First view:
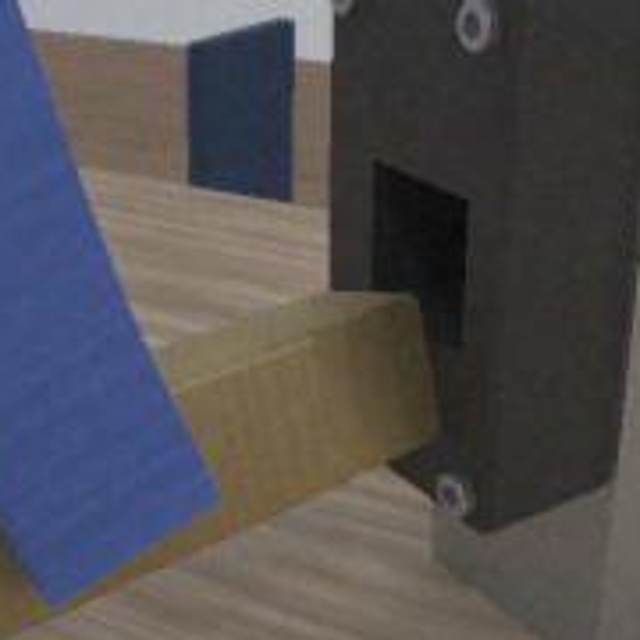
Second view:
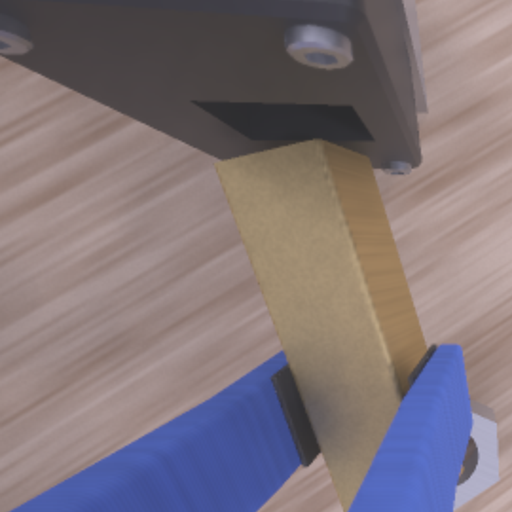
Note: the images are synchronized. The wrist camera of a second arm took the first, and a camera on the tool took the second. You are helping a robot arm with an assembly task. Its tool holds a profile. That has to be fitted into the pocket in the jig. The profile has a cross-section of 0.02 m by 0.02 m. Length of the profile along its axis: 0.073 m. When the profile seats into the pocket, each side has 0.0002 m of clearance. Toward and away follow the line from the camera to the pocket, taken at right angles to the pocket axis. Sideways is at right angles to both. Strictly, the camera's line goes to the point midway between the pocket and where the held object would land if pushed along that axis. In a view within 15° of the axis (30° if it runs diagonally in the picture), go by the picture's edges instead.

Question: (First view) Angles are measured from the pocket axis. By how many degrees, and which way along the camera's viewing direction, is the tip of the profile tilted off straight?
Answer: 8° away from the camera

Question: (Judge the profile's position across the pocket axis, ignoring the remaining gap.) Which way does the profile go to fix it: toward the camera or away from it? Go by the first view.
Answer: Toward the camera, 12.4 mm.

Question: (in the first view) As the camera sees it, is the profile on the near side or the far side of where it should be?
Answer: the far side

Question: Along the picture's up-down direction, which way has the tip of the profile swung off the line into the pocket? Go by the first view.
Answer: Upward

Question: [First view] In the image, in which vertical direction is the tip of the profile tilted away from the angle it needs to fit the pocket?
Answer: Up

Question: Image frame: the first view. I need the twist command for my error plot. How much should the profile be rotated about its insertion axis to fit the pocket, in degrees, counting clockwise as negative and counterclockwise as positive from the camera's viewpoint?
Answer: -16°

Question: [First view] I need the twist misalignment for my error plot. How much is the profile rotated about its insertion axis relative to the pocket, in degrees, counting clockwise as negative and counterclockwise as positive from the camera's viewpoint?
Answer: 16°

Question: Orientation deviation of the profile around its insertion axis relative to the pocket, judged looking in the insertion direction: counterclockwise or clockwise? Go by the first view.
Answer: counterclockwise

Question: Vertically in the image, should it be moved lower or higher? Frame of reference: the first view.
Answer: Higher

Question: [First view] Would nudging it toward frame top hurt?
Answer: No

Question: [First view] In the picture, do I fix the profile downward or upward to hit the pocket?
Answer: Fix it upward in the picture.
